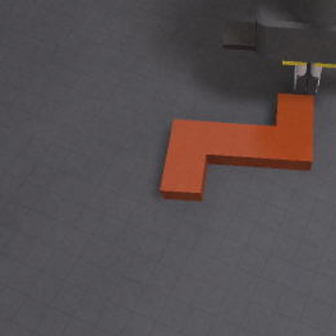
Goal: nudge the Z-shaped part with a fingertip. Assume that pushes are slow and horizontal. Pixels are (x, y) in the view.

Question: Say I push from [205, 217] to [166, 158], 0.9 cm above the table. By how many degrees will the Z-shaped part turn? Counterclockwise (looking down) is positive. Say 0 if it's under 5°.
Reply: -35

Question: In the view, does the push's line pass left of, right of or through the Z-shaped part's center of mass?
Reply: Left of it

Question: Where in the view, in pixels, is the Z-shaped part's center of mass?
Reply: [242, 145]

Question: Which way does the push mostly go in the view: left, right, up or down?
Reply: up
